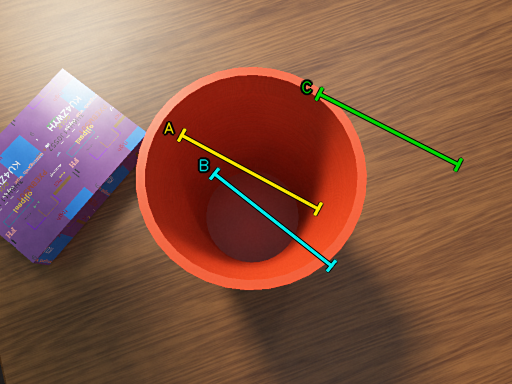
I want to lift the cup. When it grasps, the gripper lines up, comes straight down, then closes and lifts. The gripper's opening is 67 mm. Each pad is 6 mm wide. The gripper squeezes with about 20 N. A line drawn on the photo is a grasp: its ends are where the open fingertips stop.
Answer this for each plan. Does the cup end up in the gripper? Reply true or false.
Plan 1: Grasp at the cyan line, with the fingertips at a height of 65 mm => true
